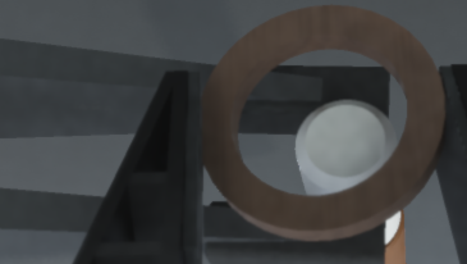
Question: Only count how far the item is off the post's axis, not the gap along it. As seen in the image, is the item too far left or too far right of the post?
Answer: Too far left

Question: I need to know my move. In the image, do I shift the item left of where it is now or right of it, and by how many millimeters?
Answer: Right of it, 3 mm

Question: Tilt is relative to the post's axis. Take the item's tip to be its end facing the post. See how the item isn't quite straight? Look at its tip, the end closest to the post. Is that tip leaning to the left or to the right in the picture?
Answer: Right
